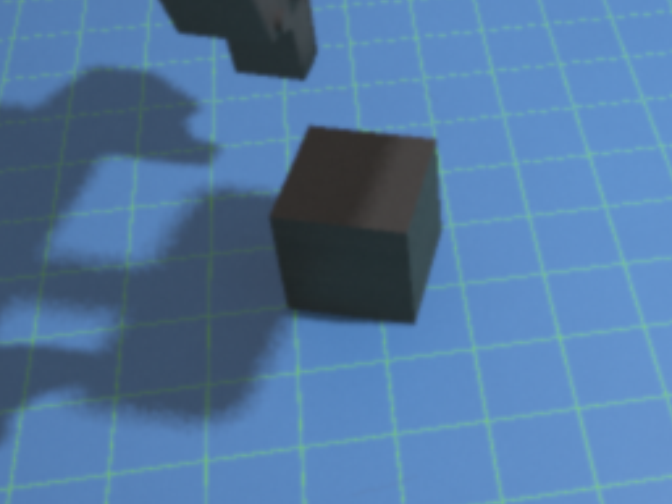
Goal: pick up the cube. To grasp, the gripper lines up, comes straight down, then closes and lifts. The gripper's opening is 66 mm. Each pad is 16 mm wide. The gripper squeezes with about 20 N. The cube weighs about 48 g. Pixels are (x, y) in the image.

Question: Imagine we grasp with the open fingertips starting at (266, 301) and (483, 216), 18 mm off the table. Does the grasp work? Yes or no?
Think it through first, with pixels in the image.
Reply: Way in: clear.
The fingers overlap it by 19 mm from their tips.
They meet a corner or a slope.
That's too steep for friction to hold.
Answer: No
